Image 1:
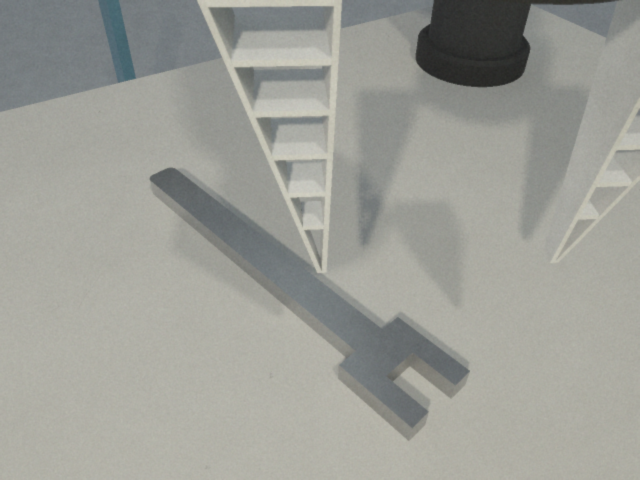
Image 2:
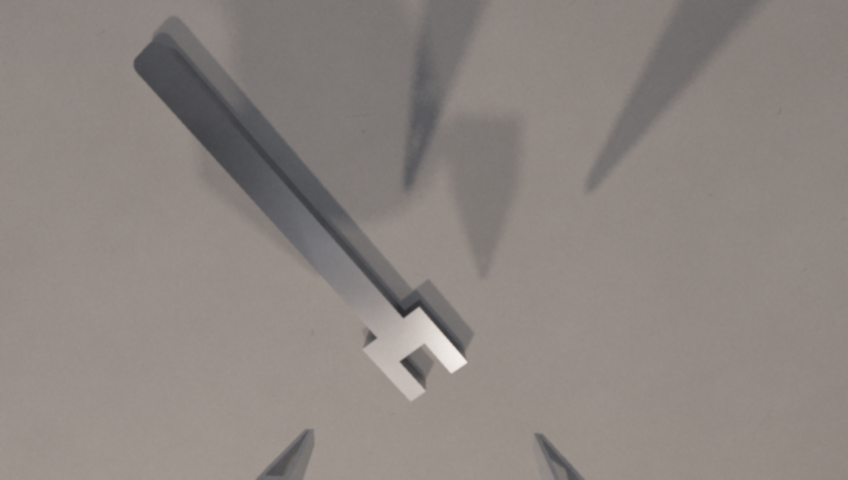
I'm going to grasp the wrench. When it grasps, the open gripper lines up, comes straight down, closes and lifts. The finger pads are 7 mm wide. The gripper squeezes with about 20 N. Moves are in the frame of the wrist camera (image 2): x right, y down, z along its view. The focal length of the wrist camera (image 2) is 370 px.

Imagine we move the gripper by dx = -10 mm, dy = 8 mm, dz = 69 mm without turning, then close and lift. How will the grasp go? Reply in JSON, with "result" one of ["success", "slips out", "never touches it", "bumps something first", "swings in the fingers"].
{"result": "swings in the fingers"}

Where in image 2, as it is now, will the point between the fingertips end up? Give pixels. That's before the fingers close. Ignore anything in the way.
(405, 386)

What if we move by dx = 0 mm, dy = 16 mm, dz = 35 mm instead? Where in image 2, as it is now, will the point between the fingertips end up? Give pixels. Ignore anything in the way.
(423, 433)
